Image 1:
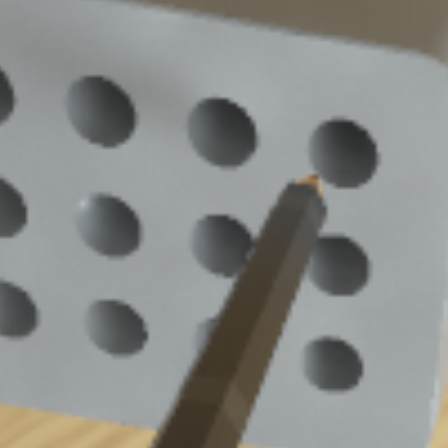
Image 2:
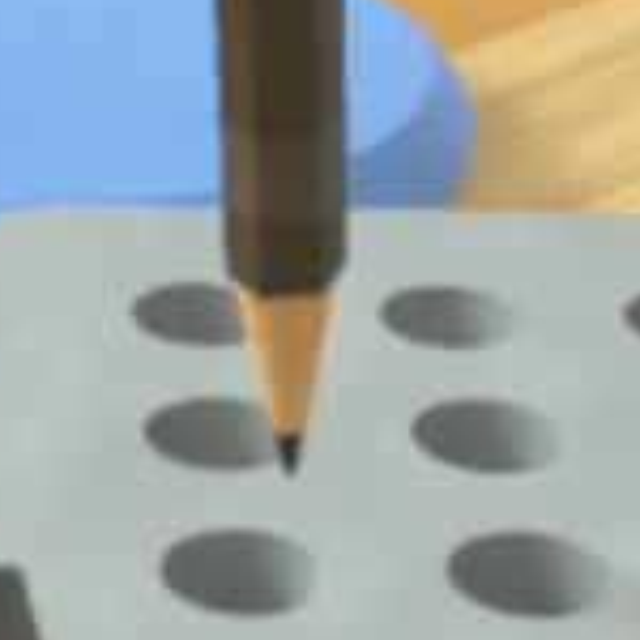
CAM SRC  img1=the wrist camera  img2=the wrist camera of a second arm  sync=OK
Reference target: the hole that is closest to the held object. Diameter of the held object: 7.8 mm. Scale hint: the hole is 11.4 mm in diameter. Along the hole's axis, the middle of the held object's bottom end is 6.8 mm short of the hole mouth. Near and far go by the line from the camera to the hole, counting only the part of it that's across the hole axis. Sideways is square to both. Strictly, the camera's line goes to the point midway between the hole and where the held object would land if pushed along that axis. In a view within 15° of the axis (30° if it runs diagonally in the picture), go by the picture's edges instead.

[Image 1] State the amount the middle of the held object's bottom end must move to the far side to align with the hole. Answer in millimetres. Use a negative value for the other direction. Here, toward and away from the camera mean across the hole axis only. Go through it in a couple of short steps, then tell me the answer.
Image 1: leading end at (315,176), hole at (342,154)
Image 2: leading end at (290,472), hole at (242,571)
Let g be the gap along the axis, d the offset away from image 1's camera, and s the offset to the right in image 1
s ≈ -1.9 mm
In image 1 it looks 5.1 mm out along the axis: 0.41 g + 0.91 d + 0.01 s = 5.1
In image 2 it looks 6.7 mm out along the axis: 0.86 g + 0.48 d + 0.17 s = 6.7
Solving: g = 6.7 mm, d = 2.6 mm
Final answer: -2.6
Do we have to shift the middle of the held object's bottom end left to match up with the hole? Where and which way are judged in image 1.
No
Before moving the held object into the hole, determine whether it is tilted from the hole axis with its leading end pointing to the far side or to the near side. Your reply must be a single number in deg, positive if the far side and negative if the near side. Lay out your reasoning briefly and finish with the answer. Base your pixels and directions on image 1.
Leading end at (315,176)
50 mm back along its center line: (263,292)
If it were straight, that would be at (223,325)
The difference has a component of 46.7 px to the near side
At about 6.91 px/mm, that's 46.7 / 6.91 = 6.8 mm
Its rear end leans asin(6.8 / 50) = 8° that way, so its leading end points to the far side
Final answer: 8
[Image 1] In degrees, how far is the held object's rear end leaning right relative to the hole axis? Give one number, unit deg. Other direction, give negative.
2
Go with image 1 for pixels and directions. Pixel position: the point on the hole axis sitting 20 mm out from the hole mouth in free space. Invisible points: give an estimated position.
(314,203)
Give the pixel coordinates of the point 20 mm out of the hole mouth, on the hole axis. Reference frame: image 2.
(261,300)
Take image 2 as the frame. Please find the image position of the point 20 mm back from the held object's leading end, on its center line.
(284,209)
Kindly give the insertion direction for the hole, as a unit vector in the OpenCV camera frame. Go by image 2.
[-0.04, 0.84, 0.55]
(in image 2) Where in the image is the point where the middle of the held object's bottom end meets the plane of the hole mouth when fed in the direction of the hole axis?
(283,560)
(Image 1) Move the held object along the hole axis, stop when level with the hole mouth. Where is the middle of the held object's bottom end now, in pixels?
(324,160)
